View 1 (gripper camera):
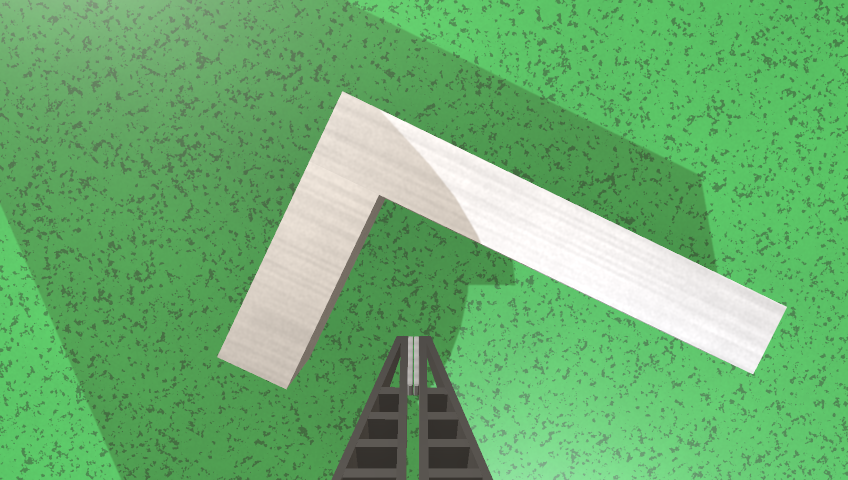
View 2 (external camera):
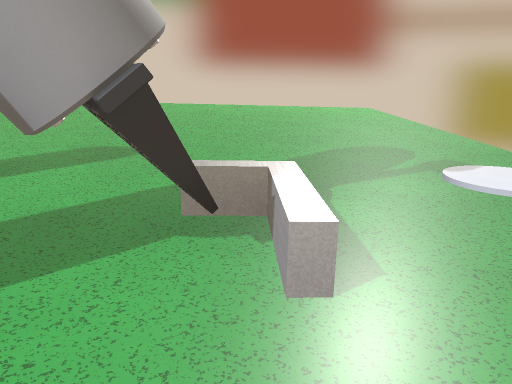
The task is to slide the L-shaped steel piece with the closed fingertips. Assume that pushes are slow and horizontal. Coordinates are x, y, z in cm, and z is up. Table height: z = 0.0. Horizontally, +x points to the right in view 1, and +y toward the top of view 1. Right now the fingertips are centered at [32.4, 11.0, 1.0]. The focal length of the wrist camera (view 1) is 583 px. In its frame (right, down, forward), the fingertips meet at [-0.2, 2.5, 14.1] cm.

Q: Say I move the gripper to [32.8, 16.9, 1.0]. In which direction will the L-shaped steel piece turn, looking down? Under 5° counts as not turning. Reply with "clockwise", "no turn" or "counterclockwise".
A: clockwise

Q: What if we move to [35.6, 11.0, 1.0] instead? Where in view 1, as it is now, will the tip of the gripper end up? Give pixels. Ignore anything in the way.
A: [547, 341]
